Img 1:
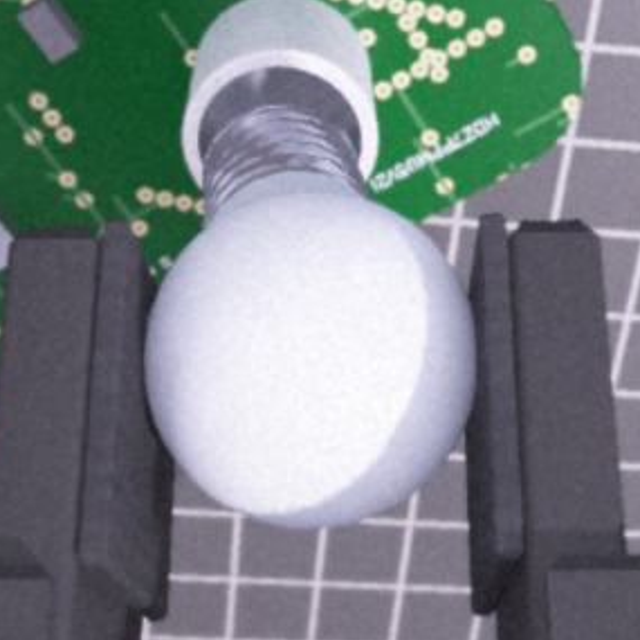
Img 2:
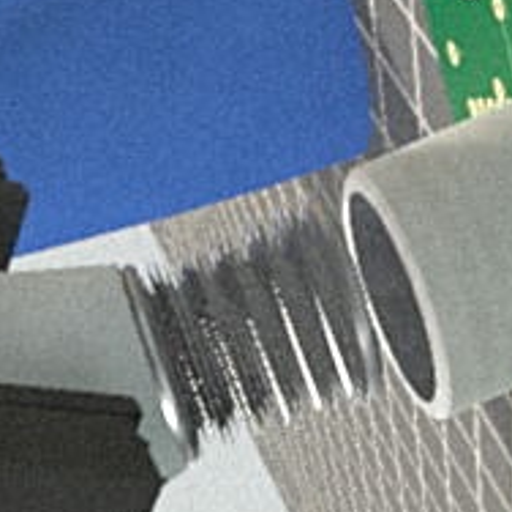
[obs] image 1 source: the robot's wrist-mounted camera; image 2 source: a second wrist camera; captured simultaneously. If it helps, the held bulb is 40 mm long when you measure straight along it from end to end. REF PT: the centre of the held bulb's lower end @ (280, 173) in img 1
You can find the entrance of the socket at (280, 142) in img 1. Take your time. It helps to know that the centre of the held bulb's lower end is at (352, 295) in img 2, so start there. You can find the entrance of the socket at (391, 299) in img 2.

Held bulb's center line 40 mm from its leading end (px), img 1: (330, 460)
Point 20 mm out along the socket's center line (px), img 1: (276, 257)
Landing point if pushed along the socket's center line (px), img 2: (388, 280)
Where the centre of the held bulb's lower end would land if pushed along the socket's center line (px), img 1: (280, 160)

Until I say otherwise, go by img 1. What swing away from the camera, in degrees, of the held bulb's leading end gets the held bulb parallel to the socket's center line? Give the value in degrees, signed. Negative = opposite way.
-1

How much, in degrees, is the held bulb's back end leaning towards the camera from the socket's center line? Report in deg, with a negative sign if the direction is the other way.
1

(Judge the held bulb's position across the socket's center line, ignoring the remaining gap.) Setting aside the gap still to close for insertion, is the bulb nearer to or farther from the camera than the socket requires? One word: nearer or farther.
farther

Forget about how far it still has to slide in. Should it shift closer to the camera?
Yes

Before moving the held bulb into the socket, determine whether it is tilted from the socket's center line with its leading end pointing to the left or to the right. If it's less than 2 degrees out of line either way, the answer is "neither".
Left

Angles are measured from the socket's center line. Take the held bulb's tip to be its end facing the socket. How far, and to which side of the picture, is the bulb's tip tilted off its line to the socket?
5° to the left
